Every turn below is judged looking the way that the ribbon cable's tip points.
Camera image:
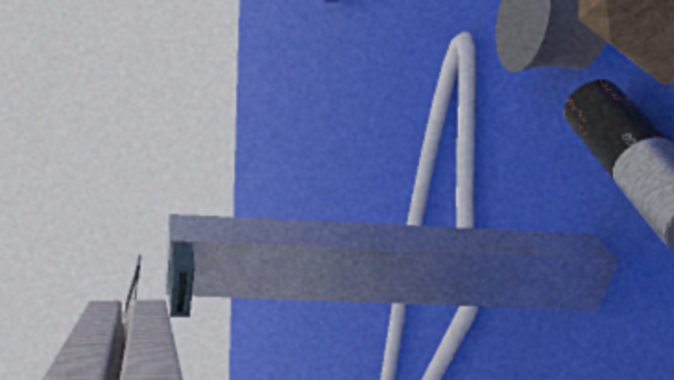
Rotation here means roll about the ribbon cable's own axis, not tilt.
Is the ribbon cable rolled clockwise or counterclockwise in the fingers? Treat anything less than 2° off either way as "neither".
clockwise
